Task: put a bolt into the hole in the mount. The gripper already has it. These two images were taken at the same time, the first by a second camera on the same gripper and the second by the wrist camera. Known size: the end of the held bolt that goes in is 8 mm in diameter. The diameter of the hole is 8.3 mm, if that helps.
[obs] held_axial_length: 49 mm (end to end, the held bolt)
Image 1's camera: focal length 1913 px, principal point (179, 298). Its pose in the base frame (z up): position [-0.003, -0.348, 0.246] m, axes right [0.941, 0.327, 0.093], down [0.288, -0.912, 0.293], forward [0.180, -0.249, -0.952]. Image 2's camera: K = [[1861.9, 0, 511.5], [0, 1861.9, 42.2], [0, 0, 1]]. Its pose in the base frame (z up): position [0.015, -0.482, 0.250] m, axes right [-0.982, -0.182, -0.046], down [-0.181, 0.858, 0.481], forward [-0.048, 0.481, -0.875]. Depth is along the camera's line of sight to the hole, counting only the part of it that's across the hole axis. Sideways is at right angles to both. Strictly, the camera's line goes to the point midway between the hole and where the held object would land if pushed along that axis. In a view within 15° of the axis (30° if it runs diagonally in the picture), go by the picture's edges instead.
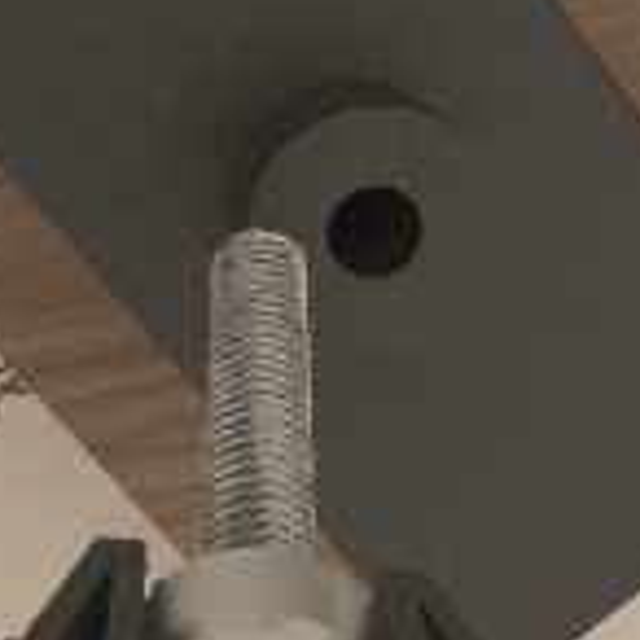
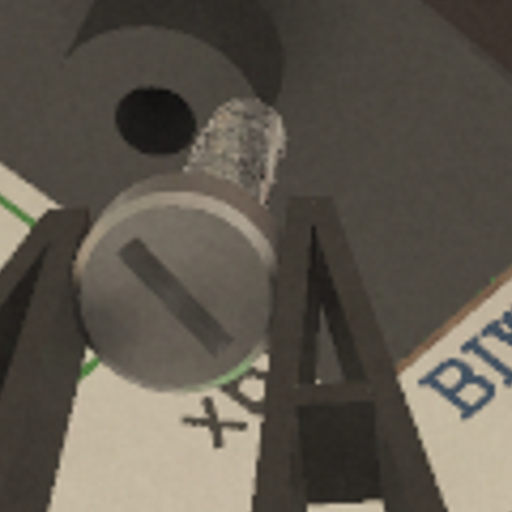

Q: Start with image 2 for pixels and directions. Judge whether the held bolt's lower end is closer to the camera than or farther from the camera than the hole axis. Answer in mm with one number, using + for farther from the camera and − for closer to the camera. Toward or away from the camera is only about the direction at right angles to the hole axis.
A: -6.2
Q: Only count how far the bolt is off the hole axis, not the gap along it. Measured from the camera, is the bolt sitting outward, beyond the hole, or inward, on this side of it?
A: Inward
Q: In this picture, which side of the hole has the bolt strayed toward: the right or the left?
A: It has strayed toward the right.
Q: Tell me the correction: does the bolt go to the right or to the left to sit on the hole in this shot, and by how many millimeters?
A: To the left, 8.9 millimeters
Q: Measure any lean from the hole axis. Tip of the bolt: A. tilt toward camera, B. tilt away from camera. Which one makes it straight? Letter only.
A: A
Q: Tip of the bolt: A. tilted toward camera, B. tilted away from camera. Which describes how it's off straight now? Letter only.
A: B
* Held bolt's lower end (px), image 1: (258, 267)
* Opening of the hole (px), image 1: (374, 232)
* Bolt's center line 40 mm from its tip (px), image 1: (256, 608)
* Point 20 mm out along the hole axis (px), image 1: (425, 301)
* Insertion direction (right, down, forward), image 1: [-0.09, -0.29, 0.95]
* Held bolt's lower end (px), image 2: (246, 136)
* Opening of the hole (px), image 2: (155, 121)
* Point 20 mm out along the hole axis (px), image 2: (109, 234)
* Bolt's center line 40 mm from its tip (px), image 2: (192, 259)
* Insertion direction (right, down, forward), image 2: [0.05, -0.48, 0.88]
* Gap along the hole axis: 6.5 mm
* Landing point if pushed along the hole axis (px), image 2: (257, 102)
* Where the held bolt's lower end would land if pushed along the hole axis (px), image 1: (248, 246)
